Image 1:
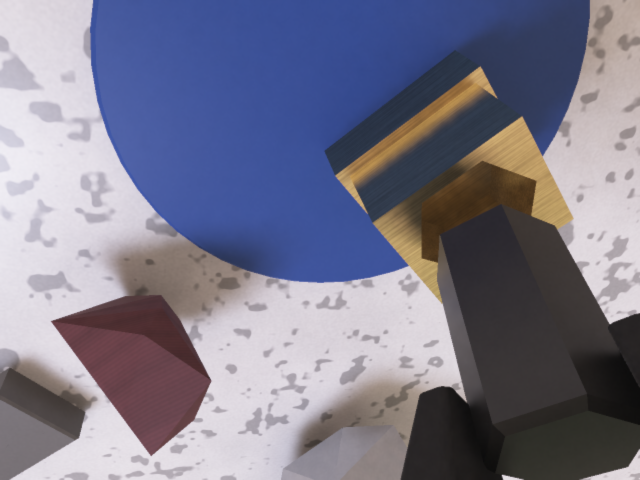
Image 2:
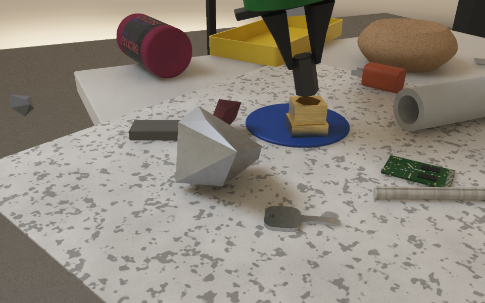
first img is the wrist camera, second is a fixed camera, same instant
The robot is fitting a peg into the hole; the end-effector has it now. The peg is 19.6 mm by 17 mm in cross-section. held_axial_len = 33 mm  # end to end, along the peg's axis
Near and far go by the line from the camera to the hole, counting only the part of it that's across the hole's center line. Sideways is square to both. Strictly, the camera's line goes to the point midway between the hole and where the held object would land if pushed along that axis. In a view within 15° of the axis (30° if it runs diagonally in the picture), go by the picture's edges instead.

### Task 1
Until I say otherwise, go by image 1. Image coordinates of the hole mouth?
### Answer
(477, 220)

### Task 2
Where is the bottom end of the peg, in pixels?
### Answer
(491, 249)

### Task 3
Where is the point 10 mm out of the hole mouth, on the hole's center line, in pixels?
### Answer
(505, 255)

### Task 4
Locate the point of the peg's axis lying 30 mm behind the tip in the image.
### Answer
(559, 426)

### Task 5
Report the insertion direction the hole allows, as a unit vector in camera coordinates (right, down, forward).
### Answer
[-0.17, -0.56, 0.81]

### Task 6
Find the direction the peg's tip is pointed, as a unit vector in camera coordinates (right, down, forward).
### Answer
[0.00, -0.66, 0.76]

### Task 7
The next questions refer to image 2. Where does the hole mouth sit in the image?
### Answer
(308, 101)

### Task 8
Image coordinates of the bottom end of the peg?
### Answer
(307, 93)

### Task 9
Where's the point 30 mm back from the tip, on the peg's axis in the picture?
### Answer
(302, 59)

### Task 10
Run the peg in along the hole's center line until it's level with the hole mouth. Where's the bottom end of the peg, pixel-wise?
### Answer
(307, 101)

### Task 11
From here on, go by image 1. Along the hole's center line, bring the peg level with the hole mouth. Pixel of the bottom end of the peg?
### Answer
(472, 225)

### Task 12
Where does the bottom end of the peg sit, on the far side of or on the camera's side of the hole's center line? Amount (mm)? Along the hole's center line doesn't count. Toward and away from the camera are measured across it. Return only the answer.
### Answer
Far side, 0.3 mm

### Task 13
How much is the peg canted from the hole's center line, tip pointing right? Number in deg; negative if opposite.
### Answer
12

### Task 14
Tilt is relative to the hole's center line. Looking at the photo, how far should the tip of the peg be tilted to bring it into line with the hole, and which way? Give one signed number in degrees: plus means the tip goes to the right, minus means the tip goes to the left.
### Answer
-12°
